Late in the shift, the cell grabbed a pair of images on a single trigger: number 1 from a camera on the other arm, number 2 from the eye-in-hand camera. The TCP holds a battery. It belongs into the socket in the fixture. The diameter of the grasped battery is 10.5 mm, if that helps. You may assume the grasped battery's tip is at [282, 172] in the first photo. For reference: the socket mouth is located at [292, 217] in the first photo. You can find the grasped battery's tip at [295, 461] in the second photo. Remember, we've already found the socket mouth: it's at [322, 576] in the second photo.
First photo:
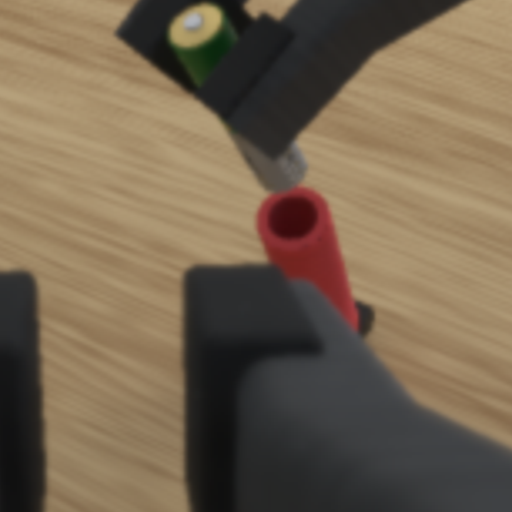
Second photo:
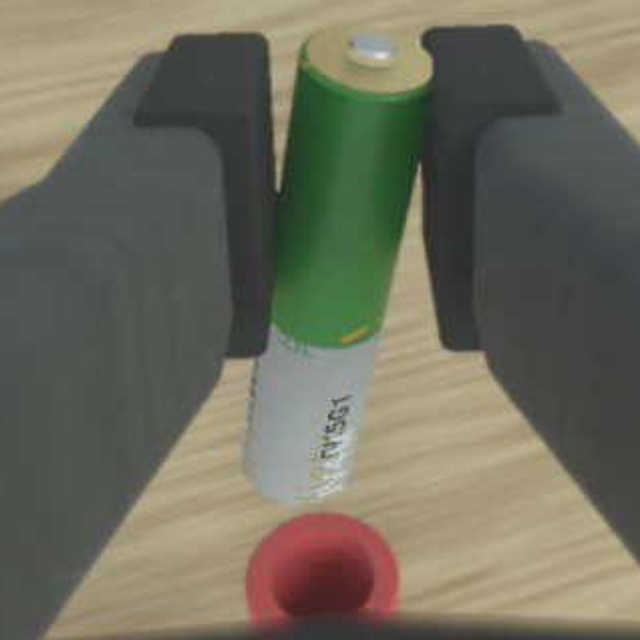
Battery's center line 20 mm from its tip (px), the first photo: [246, 110]
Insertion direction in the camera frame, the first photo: [0.30, 0.38, 0.88]
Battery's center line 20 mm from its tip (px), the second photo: [324, 302]
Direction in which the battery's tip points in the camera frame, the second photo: [-0.15, 0.82, 0.55]
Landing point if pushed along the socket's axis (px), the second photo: [305, 577]
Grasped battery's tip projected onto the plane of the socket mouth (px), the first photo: [298, 222]
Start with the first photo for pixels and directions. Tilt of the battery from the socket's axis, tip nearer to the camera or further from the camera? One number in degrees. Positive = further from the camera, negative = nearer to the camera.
-7
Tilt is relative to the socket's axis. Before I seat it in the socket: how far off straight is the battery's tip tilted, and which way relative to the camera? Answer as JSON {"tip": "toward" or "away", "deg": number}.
{"tip": "toward", "deg": 7}
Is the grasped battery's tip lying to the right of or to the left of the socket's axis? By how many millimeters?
Right, 0.9 mm
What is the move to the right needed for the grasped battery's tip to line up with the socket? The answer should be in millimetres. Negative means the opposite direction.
-0.9
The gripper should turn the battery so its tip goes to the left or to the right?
So the tip goes to the left.
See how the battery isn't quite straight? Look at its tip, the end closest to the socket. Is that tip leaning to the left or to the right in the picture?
Right
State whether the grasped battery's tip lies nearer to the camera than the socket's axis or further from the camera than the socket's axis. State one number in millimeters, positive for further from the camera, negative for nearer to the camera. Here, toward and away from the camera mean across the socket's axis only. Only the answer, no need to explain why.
-1.6
